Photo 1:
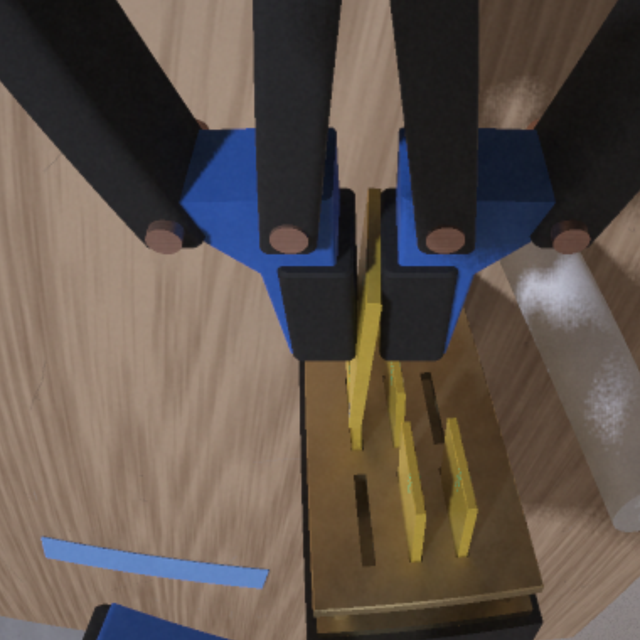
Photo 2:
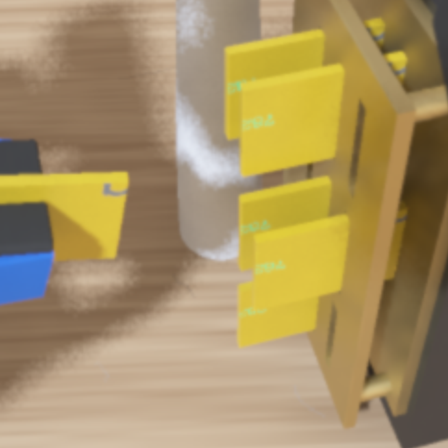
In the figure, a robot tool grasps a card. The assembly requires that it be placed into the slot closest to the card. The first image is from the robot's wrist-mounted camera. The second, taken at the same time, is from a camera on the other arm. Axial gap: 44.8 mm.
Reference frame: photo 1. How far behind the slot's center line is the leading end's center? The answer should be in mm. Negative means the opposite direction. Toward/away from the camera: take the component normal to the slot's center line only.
+3
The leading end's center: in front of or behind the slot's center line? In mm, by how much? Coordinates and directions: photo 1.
behind, 3 mm
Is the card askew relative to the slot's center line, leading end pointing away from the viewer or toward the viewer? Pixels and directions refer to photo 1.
away
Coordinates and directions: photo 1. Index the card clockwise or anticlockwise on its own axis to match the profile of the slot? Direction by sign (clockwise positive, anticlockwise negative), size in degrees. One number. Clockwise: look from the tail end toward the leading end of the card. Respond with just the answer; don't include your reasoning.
-5.1
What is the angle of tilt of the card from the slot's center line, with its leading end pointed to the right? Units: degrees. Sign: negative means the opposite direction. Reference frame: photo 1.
-5.5
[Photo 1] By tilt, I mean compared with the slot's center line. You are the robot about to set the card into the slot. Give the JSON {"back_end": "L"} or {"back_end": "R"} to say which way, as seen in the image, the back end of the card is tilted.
{"back_end": "R"}
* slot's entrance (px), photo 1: (364, 518)
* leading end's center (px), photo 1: (356, 370)
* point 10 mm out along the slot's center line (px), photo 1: (363, 494)
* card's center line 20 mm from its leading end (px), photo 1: (366, 296)
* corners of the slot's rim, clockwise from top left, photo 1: (353, 474), (366, 473), (376, 565), (362, 566)
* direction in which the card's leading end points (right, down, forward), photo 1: [-0.10, 0.68, 0.73]
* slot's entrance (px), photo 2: (356, 151)
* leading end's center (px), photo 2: (121, 217)
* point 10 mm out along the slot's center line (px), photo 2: (305, 162)
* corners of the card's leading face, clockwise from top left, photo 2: (127, 172), (129, 182), (115, 258), (115, 248)
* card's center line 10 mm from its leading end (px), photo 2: (65, 219)
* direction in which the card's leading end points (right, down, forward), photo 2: [0.98, 0.00, 0.20]
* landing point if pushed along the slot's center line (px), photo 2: (356, 166)
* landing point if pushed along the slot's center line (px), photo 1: (360, 505)
